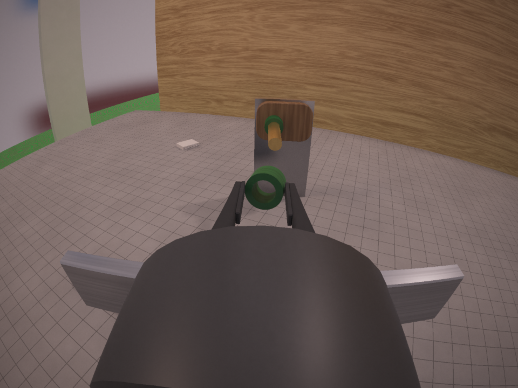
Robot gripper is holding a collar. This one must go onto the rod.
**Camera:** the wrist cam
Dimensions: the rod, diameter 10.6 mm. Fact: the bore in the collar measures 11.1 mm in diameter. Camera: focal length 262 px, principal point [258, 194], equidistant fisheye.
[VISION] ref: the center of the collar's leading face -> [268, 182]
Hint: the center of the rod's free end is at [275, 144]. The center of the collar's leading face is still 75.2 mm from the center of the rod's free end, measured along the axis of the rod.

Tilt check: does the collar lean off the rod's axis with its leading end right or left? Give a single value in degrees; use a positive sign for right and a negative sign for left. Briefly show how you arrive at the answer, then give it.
Leading end at [268, 182]
10 mm back along its center line: [264, 189]
If it were straight, that would be at [268, 192]
The difference has a component of 3.6 px left
At about 2.17 px/mm, that's 3.6 / 2.17 = 1.7 mm
Its back end leans asin(1.7 / 10) = 10° that way, so its leading end points right
Answer: +10

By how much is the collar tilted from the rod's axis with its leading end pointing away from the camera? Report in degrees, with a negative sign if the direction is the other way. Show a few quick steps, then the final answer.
Leading end at [268, 182]
10 mm back along its center line: [264, 189]
If it were straight, that would be at [268, 192]
The difference has a component of 2.9 px toward the camera
At about 1.88 px/mm, that's 2.9 / 1.88 = 1.5 mm
Its back end leans asin(1.5 / 10) = 9° that way, so its leading end points away from the camera
Answer: +9

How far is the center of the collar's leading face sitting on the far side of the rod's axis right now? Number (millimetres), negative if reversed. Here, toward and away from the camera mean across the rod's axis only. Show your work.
Leading end at [268, 182], rod at [275, 144]
Gap along the axis ≈ 75.2 mm
Pushed straight on, it lands at [268, 135]
Its miss has a component of 8.7 px toward the camera
Scale that way ≈ 1.24 px/mm
Offset = 8.7 / 1.24 = 7.0 mm
Answer: -7.0

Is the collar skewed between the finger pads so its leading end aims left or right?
Right

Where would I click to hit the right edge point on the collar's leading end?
[286, 183]

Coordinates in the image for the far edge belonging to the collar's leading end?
[268, 199]

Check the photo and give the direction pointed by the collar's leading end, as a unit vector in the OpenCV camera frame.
[0.21, -0.37, 0.91]
